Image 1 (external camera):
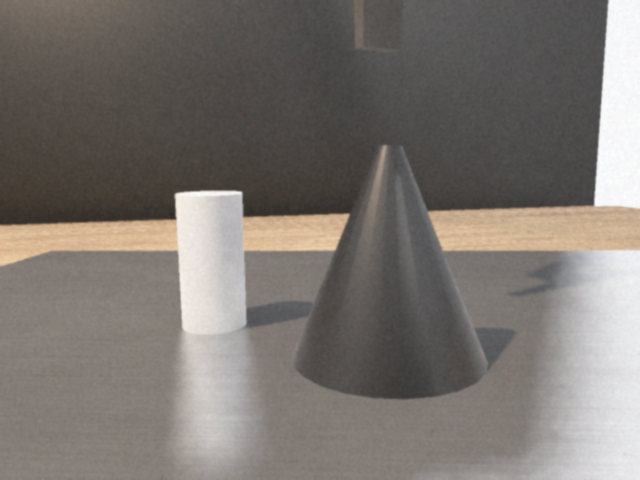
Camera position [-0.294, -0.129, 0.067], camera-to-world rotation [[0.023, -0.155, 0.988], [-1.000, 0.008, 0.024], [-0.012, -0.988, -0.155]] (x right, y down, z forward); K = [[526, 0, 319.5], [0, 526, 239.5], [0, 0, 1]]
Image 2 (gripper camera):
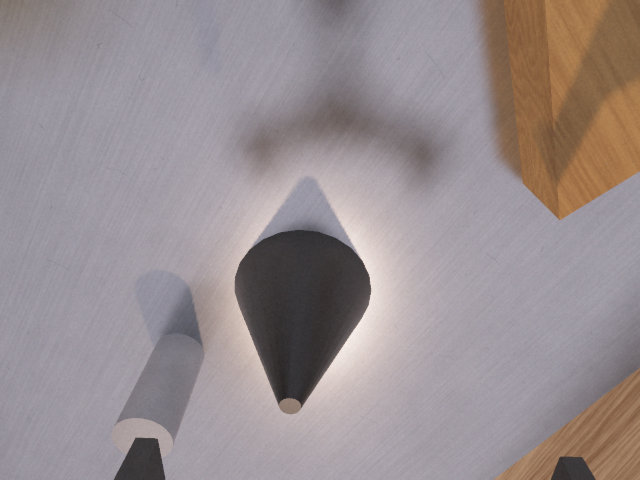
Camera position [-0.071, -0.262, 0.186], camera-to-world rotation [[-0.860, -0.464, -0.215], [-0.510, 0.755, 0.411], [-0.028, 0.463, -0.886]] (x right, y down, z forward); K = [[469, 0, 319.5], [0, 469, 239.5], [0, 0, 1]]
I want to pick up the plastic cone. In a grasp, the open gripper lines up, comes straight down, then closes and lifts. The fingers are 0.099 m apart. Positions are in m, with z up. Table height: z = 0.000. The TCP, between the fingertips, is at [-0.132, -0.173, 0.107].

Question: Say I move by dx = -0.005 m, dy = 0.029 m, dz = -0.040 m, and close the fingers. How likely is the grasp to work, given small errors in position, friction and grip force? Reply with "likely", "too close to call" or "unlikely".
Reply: too close to call
